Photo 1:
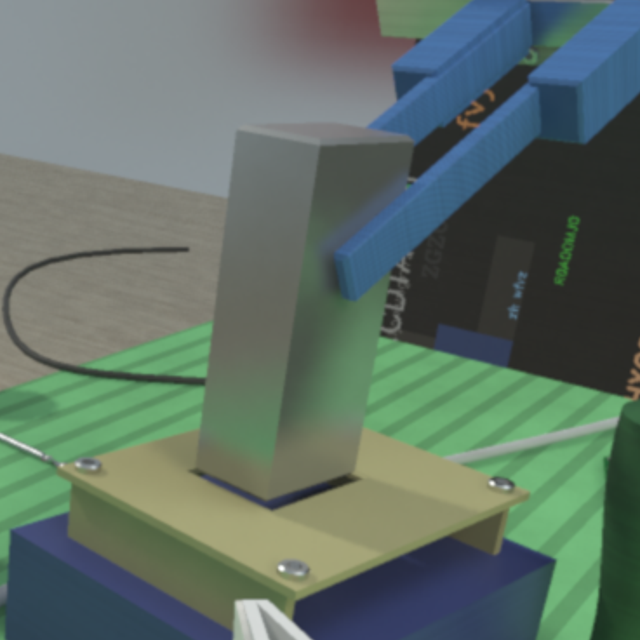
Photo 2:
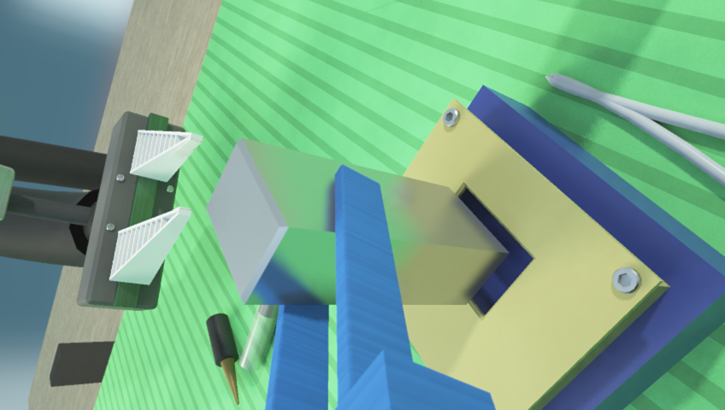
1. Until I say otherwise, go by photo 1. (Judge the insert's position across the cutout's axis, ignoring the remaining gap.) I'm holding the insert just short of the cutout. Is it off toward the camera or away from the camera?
It's off toward the camera.

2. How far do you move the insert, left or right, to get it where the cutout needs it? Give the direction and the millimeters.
1 mm right

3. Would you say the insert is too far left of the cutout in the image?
Yes
